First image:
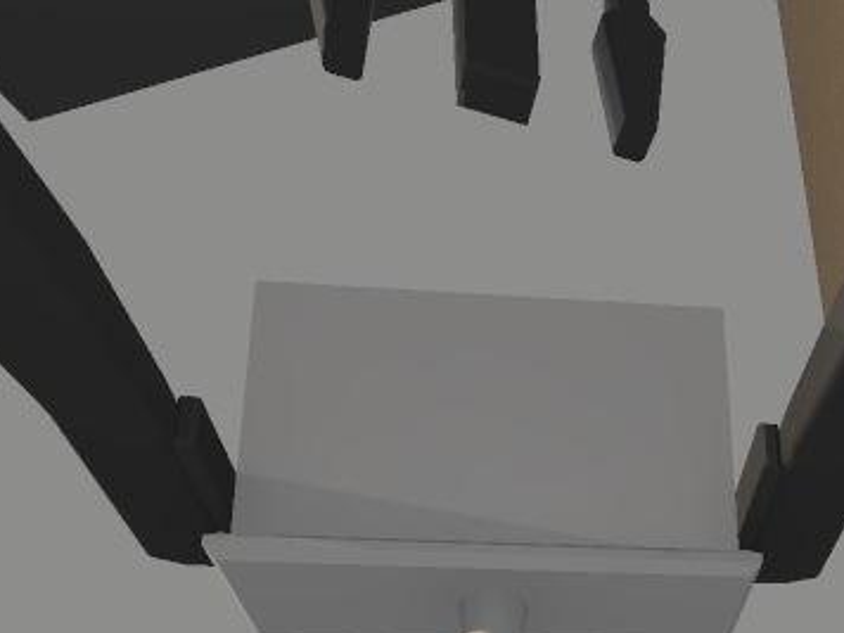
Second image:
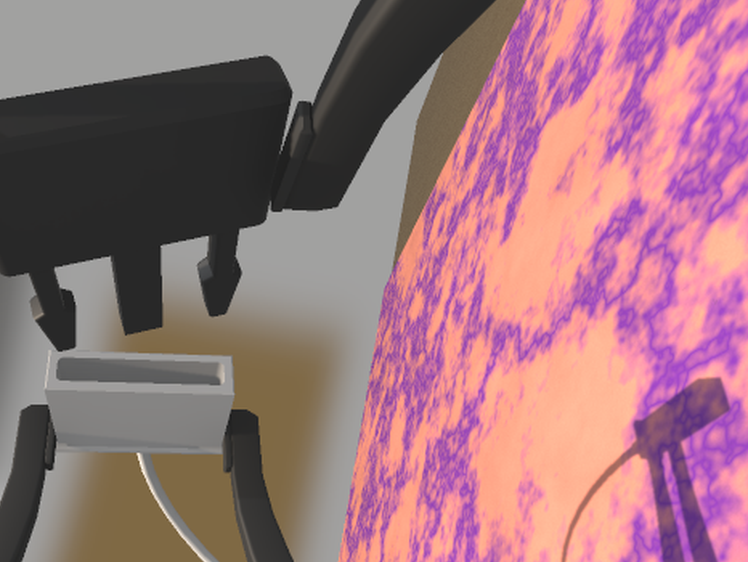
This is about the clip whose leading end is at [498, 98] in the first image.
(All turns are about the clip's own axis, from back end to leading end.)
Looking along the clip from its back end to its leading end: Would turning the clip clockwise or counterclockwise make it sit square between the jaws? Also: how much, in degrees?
15 deg clockwise
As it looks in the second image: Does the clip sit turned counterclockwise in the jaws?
yes
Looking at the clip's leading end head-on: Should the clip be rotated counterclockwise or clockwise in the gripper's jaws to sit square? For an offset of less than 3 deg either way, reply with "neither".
counterclockwise
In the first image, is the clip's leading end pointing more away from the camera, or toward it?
toward
